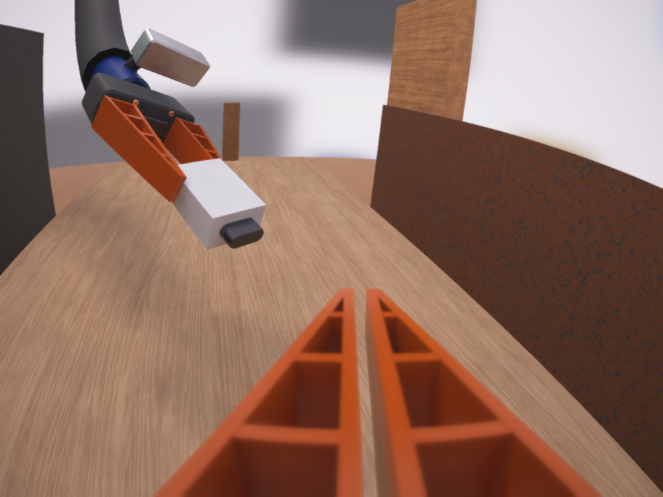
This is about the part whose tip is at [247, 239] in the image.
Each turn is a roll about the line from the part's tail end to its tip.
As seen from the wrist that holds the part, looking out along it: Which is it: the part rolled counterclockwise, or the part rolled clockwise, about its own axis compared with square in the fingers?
clockwise
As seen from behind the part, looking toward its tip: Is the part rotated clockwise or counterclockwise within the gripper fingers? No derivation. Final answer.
clockwise
